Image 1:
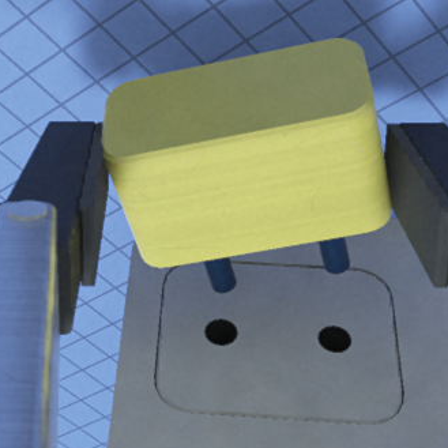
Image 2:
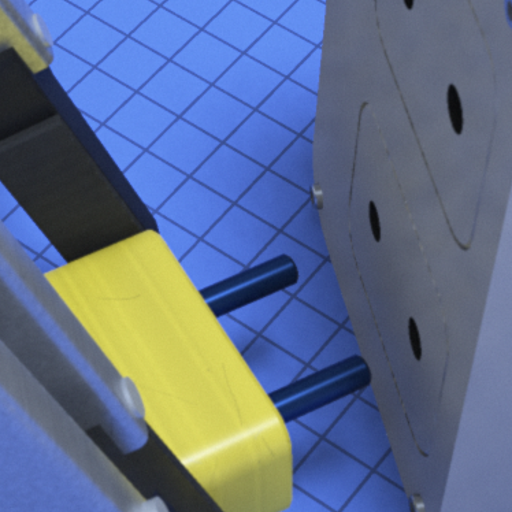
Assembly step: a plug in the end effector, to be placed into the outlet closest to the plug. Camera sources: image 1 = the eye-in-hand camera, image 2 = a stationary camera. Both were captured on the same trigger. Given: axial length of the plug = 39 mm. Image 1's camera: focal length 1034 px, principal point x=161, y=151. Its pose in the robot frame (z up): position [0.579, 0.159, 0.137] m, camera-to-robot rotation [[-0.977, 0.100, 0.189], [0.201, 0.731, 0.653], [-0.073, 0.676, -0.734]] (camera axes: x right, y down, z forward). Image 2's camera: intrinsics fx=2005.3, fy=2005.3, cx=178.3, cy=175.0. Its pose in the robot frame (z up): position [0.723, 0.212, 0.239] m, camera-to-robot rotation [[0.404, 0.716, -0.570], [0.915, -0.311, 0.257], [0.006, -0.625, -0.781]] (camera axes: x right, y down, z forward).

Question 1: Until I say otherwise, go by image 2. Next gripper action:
Tilt the plug's tail end 13.4 deg toward the top of the picture and 7.1 deg away from the viewer, pivoting on its tip. Turn it 3.9 deg clockwise, as seen from its tail end. Shift the plug 3.4 mm toward the top of the picture and 4.8 mm toward the viewer. Then push it straight in.
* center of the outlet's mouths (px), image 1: x=277, y=335
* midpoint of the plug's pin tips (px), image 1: x=280, y=275
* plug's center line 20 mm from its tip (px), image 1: x=257, y=189
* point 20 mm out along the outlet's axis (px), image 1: x=288, y=256
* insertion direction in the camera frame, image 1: [0.00, 0.74, 0.68]
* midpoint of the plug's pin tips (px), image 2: x=328, y=316
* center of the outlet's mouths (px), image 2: x=394, y=278
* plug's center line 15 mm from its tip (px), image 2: x=226, y=361
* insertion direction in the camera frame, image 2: [0.98, -0.16, 0.13]
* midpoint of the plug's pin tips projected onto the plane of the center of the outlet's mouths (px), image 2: x=390, y=305
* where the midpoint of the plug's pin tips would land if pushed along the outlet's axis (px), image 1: x=276, y=308
